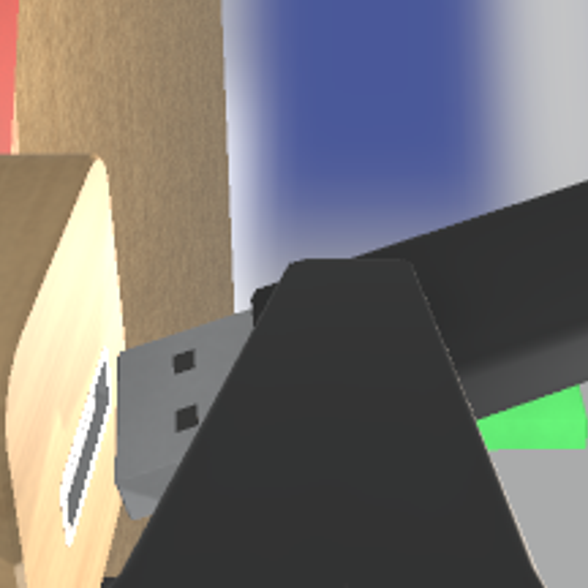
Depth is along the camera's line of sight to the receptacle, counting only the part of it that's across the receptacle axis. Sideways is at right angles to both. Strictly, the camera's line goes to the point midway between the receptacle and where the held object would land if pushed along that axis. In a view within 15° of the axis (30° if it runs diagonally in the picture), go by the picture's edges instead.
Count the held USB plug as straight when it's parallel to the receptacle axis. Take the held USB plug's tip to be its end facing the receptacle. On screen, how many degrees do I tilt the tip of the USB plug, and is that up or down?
16°, up
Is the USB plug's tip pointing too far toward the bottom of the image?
Yes
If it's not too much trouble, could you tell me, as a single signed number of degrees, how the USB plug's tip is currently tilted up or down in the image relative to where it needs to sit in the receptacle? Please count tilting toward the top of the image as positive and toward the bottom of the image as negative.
-16°
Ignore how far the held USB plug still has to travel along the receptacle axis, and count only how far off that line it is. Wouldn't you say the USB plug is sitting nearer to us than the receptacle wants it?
Yes
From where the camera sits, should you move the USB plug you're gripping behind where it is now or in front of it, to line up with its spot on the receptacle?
Behind
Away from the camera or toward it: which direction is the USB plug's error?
Toward the camera.
